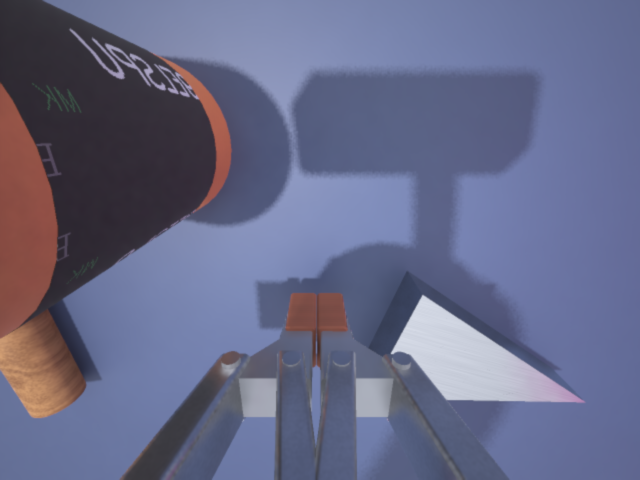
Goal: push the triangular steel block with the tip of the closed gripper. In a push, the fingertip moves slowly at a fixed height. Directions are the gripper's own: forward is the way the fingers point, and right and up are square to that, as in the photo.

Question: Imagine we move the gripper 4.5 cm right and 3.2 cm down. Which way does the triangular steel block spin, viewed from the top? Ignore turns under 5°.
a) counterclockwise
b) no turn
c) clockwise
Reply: a

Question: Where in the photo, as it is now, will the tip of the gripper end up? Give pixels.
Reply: (425, 376)
